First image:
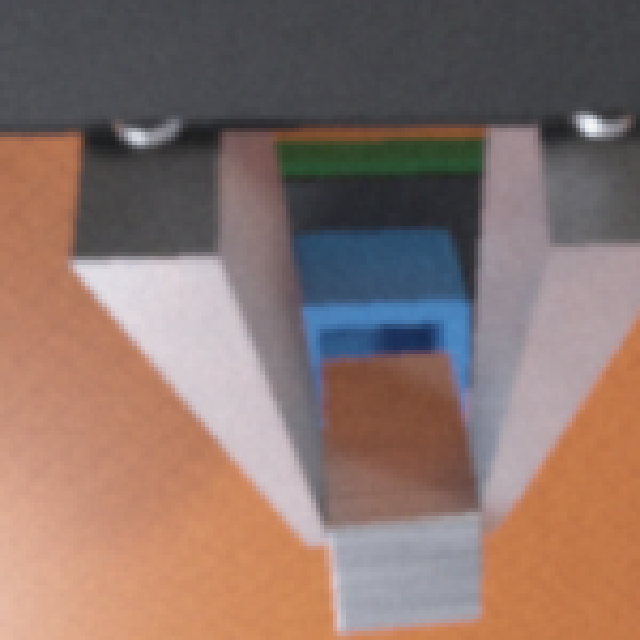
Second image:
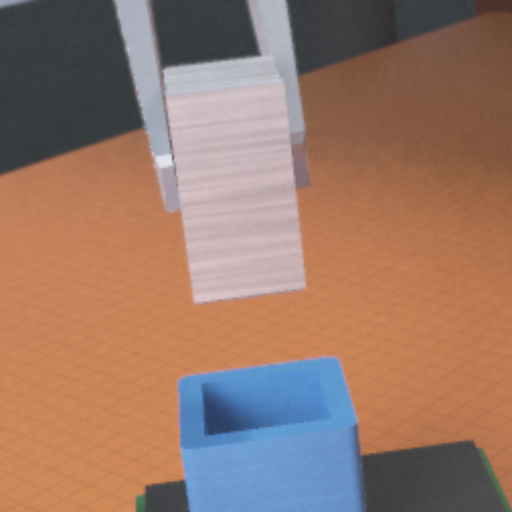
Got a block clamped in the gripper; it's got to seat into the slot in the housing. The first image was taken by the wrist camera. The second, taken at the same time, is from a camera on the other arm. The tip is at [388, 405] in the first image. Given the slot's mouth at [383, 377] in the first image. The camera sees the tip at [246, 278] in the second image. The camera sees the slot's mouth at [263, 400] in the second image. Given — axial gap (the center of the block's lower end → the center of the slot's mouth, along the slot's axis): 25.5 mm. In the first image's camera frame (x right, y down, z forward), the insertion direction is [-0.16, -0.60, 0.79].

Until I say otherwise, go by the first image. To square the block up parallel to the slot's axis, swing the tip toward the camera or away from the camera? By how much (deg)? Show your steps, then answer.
Tip at [388, 405]
30 mm back along its center line: [400, 507]
If it were straight, that would be at [400, 505]
The difference has a component of 2.0 px away from the camera
At about 4.3 px/mm, that's 2.0 / 4.3 = 0.5 mm
Its back end leans asin(0.5 / 30) = 1° that way, so its tip points toward the camera
Answer: Away, 1 deg
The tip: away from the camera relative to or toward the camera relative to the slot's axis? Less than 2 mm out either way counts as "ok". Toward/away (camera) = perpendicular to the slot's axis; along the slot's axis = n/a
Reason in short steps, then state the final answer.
The first image: tip at [388, 405], slot at [383, 377]
The second image: tip at [246, 278], slot at [263, 400]
Let g be the gap along the axis, d the offset away from the first image's camera, and s the offset to the right in the first image
s ≈ 0.4 mm
In the first image it looks 5.6 mm out along the axis: 0.56 g + 0.83 d = 5.6
In the second image it looks 27.5 mm out along the axis: 0.9 g - 0.43 d + 0.04 s = 27.5
Solving: g = 25.5 mm, d = -10.5 mm
Answer: Toward
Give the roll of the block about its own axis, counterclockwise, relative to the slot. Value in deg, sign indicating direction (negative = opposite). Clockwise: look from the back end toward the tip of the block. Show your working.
Across its tip, its midline runs from [329, 410] to [446, 401]
Matched to the slot, that would run from [329, 409] to [446, 402]
So it's rolled about 1° counterclockwise
Answer: 1
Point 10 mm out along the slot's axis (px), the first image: [386, 403]
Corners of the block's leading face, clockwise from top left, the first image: [324, 361], [446, 353], [447, 446], [333, 455]
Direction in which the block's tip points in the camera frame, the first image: [-0.16, -0.61, 0.78]
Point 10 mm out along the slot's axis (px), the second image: [258, 359]
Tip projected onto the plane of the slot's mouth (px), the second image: [259, 381]
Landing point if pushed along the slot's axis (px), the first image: [380, 337]
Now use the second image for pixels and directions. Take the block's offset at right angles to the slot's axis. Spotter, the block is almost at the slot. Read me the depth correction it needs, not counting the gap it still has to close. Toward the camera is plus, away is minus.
+10.6 mm
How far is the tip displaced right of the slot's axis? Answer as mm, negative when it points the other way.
-0.5
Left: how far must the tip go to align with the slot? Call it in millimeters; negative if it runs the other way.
-0.5
